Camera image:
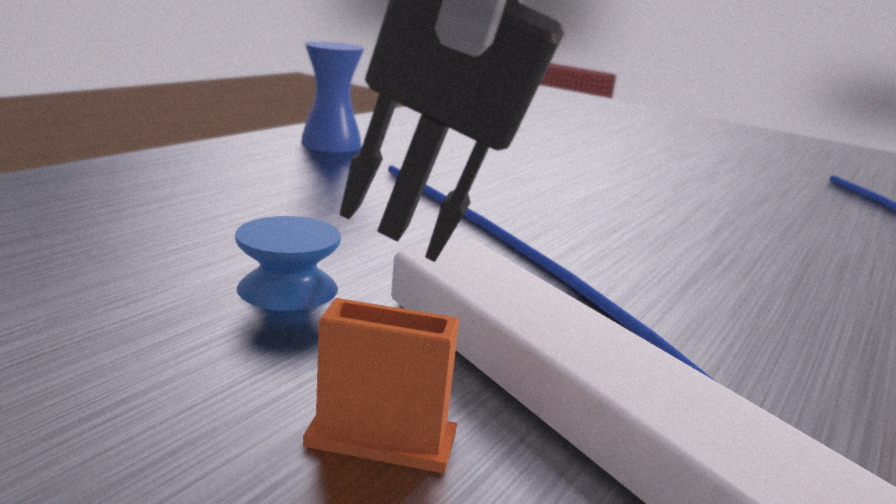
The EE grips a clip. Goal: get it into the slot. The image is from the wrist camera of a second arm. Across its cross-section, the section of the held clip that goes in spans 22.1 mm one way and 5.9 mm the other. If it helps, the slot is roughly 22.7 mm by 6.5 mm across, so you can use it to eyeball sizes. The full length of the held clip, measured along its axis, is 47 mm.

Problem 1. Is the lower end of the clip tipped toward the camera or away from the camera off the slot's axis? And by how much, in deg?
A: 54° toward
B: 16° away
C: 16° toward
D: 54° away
B
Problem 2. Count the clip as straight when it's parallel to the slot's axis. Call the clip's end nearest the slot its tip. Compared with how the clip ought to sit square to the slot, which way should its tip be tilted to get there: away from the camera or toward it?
Toward it
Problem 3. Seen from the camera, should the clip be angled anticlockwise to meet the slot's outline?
Yes
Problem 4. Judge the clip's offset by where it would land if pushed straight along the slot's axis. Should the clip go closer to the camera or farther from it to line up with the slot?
Farther
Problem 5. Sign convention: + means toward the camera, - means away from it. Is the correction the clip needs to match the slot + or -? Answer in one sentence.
The correction is -.
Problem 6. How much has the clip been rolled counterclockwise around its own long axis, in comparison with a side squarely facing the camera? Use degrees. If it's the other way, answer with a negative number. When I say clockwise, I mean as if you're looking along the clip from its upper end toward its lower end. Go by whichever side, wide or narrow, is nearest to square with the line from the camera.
-8
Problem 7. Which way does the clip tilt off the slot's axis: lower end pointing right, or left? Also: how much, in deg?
left, 14°
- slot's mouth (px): [390, 317]
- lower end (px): [392, 230]
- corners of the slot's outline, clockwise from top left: [341, 301], [448, 319], [442, 334], [331, 315]
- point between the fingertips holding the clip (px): [473, 43]
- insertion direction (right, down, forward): [-0.10, 0.92, 0.37]
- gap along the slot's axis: 19.8 mm
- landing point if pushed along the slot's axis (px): [385, 324]
